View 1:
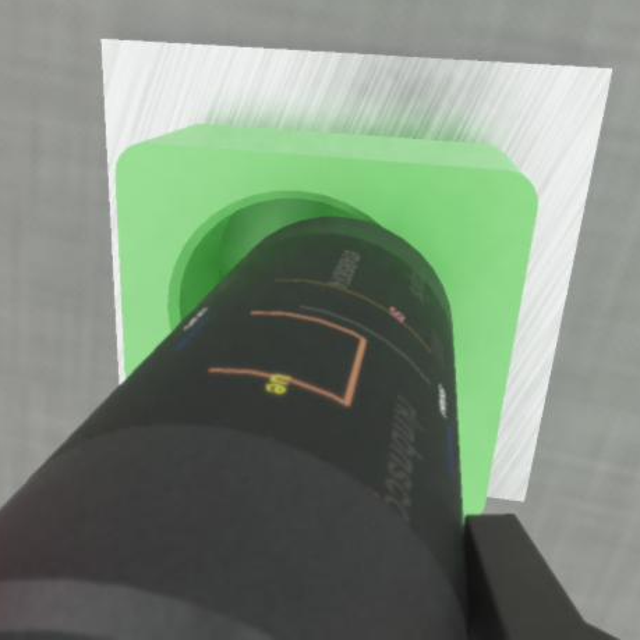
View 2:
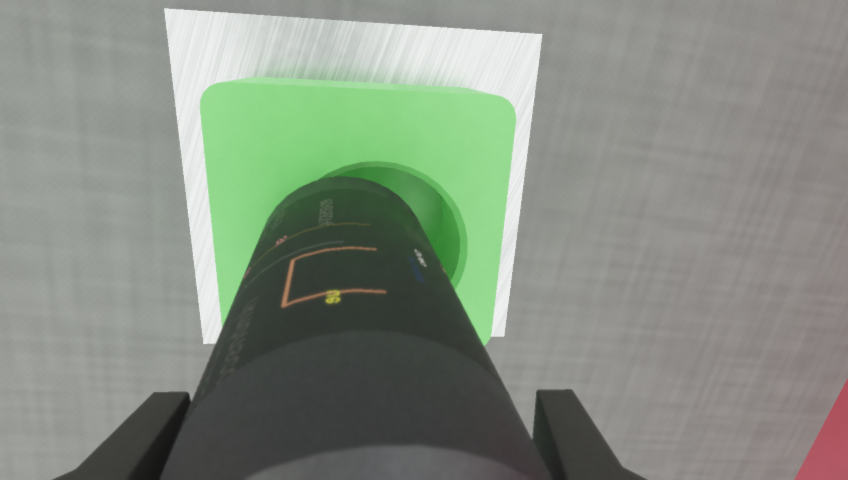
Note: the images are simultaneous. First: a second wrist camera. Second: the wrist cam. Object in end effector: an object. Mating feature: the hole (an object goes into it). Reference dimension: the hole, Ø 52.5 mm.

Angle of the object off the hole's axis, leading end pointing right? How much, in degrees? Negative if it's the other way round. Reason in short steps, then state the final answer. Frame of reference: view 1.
Leading end at (336, 326)
50 mm back along its center line: (288, 452)
If it were straight, that would be at (301, 455)
The difference has a component of 12.9 px left
At about 6.87 px/mm, that's 12.9 / 6.87 = 1.9 mm
Its rear end leans asin(1.9 / 50) = 2° that way, so its leading end points right
Answer: 2
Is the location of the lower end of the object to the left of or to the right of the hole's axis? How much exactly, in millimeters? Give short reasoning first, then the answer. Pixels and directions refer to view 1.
Leading end at (336, 326), hole at (293, 319)
Gap along the axis ≈ 1.0 mm
Pushed straight in, it lands at (337, 324)
Its miss has a component of 42.8 px right
Scale that way ≈ 4.63 px/mm
Offset = 42.8 / 4.63 = 9.2 mm
Answer: 9.2 mm right
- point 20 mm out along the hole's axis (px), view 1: (276, 358)
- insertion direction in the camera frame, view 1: [0.14, -0.35, 0.93]
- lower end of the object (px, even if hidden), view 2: (344, 254)
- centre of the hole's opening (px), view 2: (376, 253)
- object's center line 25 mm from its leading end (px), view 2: (346, 292)
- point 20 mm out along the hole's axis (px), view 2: (379, 281)
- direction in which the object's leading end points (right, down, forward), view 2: [-0.17, -0.35, 0.92]
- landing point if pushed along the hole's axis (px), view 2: (344, 253)
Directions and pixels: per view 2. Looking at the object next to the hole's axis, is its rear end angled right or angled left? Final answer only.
right
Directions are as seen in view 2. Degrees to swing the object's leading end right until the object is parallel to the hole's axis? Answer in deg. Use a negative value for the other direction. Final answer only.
2
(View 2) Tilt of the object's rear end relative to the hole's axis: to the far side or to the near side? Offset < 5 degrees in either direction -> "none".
none
